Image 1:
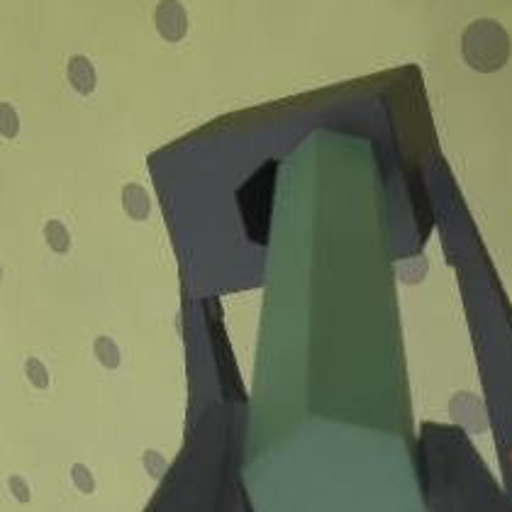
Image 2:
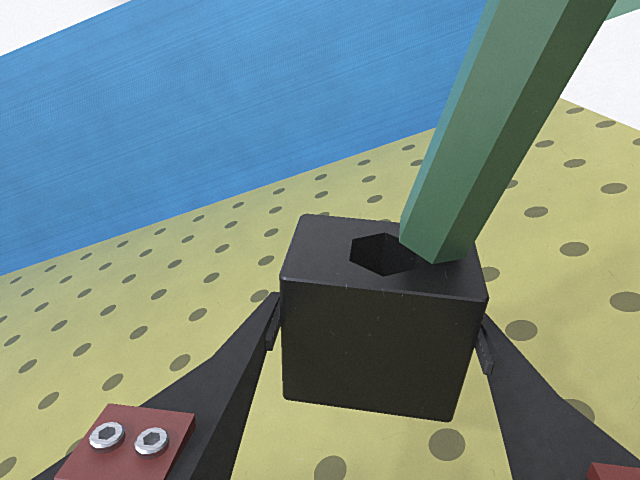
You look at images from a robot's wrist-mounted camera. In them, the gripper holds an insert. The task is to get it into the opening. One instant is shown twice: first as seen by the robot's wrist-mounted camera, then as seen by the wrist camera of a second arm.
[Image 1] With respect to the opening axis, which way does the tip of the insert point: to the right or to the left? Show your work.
Tip at [330, 177]
50 mm back along its center line: [331, 270]
If it were straight, that would be at [272, 237]
The difference has a component of 58.4 px to the right
At about 5.42 px/mm, that's 58.4 / 5.42 = 10.8 mm
Its rear end leans asin(10.8 / 50) = 12° that way, so its tip points to the left
Answer: Left
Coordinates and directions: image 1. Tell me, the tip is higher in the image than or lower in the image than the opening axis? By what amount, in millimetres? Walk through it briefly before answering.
Tip at [330, 177], opening at [282, 207]
Gap along the axis ≈ 4.5 mm
Pushed straight in, it lands at [335, 173]
Its miss has a component of 38.3 px toward the top of the picture
Scale that way ≈ 4.25 px/mm
Offset = 38.3 / 4.25 = 9.0 mm
Answer: Higher, 9.0 mm
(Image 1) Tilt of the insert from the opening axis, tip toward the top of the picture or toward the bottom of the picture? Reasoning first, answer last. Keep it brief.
Tip at [330, 177]
50 mm back along its center line: [331, 270]
If it were straight, that would be at [272, 237]
The difference has a component of 29.5 px toward the bottom of the picture
At about 5.29 px/mm, that's 29.5 / 5.29 = 5.6 mm
Its rear end leans asin(5.6 / 50) = 6° that way, so its tip points toward the top of the picture
Answer: Up
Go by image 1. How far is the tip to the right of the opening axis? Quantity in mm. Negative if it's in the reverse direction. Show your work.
Tip at [330, 177], opening at [282, 207]
Gap along the axis ≈ 4.5 mm
Pushed straight in, it lands at [335, 173]
Its miss has a component of 51.5 px to the right
Scale that way ≈ 4.29 px/mm
Offset = 51.5 / 4.29 = 12.0 mm
Answer: +12.0
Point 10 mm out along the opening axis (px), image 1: [271, 218]
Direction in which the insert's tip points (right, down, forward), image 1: [0.11, -0.40, 0.91]
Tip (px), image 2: [431, 236]
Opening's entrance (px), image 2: [384, 253]
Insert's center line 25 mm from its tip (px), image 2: [463, 172]
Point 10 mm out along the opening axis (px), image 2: [387, 225]
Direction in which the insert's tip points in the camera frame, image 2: [-0.17, 0.70, 0.69]
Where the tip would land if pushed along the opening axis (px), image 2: [429, 248]
